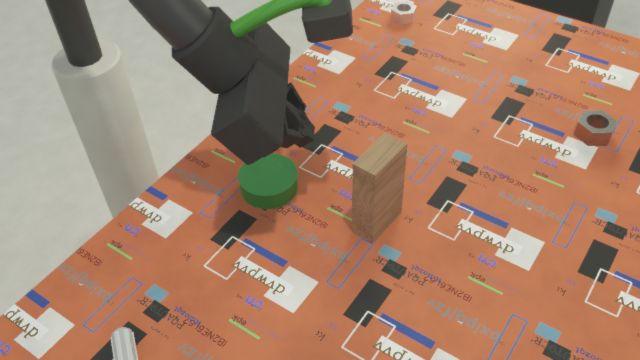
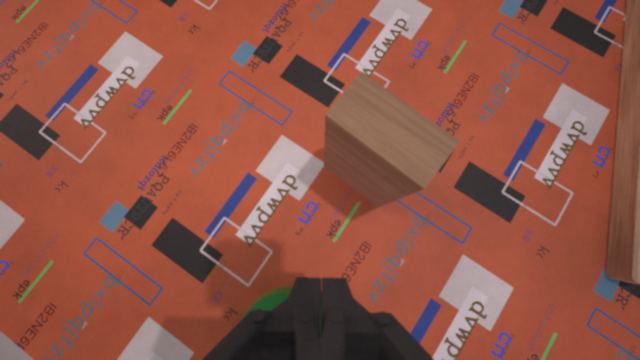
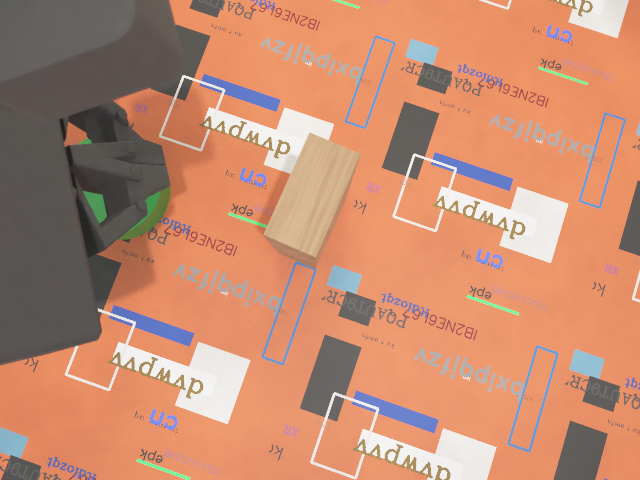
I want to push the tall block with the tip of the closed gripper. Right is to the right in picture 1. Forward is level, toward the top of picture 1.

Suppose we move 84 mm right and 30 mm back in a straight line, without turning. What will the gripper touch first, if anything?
The tall block
